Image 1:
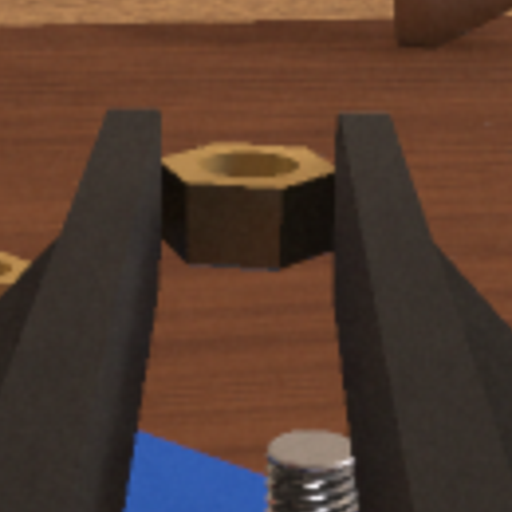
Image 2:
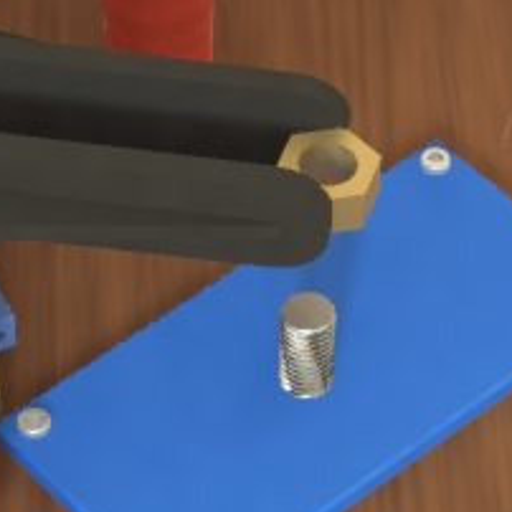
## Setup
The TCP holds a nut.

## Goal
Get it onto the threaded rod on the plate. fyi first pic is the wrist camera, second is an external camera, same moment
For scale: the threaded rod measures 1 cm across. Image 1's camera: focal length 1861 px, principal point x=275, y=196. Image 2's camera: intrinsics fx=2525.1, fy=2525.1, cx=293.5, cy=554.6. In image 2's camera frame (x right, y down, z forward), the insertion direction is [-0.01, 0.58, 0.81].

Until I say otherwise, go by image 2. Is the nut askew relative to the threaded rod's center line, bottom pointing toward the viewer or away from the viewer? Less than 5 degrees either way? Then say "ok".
ok

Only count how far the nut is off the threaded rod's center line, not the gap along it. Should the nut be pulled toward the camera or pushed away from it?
pulled

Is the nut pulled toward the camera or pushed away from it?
pushed

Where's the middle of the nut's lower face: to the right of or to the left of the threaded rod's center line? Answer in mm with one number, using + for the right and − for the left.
+2.7

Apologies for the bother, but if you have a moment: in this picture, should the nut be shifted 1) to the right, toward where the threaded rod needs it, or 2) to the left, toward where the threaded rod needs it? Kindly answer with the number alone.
2
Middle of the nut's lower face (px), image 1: x=247, y=245
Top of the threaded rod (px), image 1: x=313, y=447
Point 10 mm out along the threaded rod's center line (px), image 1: x=315, y=357
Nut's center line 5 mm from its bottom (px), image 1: x=247, y=198
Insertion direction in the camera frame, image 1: [-0.02, 0.96, 0.27]
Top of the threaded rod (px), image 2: x=307, y=311
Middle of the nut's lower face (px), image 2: x=326, y=199
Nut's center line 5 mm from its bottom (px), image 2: x=327, y=178
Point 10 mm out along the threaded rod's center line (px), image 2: x=308, y=273
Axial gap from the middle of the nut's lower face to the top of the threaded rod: 21.3 mm
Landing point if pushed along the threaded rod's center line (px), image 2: x=324, y=282
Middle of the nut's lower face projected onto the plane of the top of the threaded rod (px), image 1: x=243, y=439
